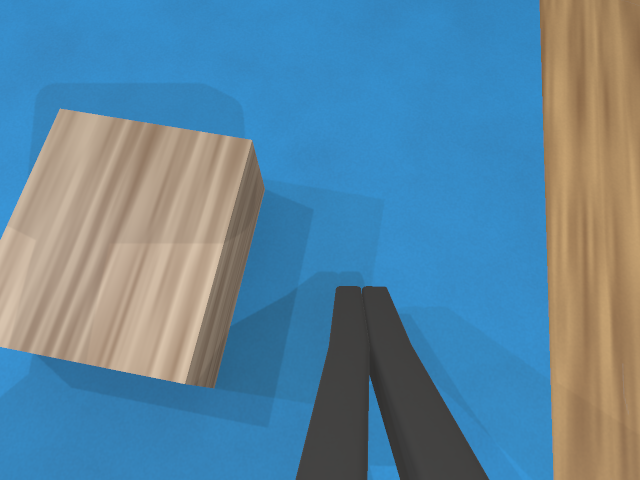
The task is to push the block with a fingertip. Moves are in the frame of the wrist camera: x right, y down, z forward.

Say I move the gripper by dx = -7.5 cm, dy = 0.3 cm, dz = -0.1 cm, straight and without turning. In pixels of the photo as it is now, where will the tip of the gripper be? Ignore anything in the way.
[54, 313]

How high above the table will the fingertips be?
1.0 cm

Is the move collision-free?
No
